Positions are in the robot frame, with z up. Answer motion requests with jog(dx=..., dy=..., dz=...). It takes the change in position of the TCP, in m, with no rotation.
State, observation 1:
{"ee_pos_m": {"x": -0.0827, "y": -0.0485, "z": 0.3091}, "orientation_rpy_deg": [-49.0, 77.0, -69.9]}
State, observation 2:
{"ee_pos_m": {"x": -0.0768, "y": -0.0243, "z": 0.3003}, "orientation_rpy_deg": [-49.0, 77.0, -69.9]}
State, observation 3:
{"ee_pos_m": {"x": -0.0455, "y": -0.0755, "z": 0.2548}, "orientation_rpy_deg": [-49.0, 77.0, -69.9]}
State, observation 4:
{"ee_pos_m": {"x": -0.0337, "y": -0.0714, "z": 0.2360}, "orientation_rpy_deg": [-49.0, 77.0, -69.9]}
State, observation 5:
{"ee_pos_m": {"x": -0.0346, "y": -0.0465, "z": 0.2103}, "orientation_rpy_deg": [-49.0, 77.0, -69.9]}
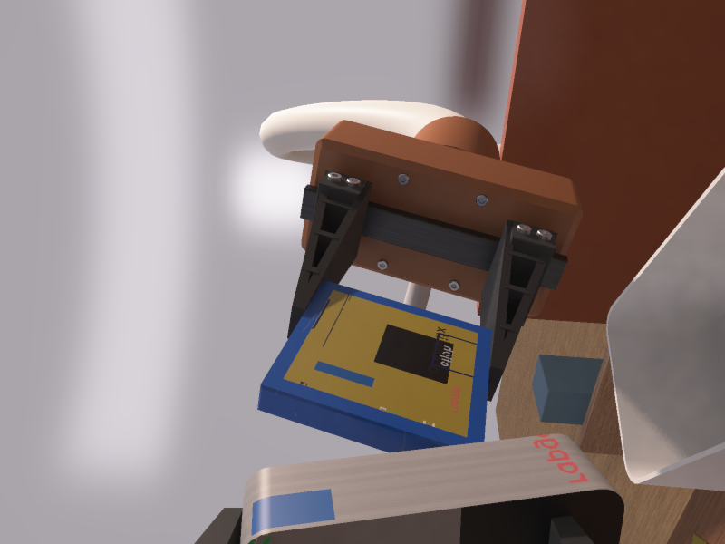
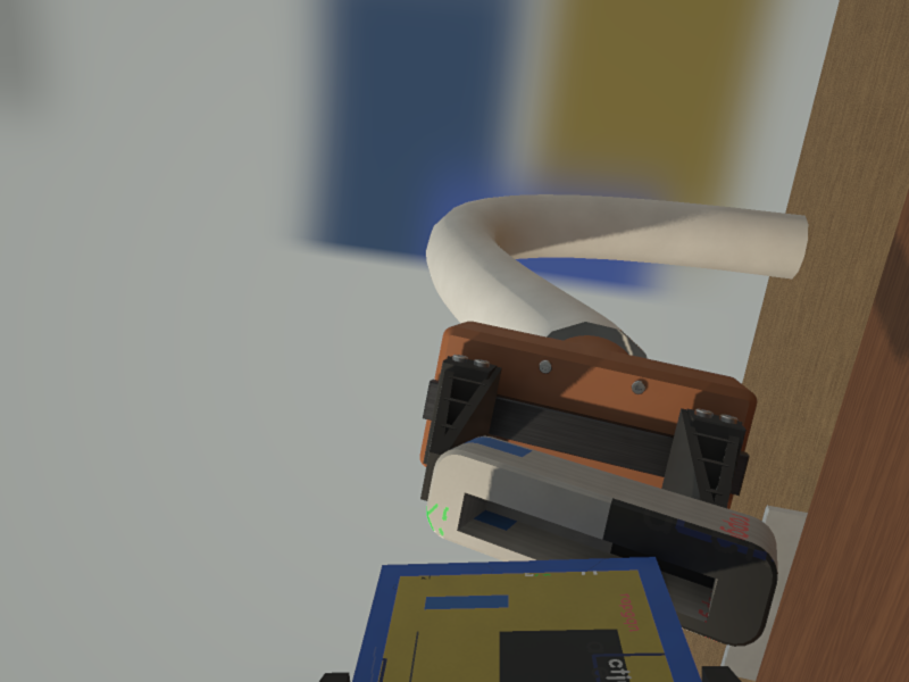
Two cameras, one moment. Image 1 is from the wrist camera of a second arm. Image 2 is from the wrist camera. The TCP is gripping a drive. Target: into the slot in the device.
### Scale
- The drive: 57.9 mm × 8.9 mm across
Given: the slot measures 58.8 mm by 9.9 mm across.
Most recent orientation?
[-49.0, 77.0, -69.9]

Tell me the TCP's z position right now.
0.2103

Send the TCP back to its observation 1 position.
jog(dx=-0.0481, dy=-0.0020, dz=0.0988)
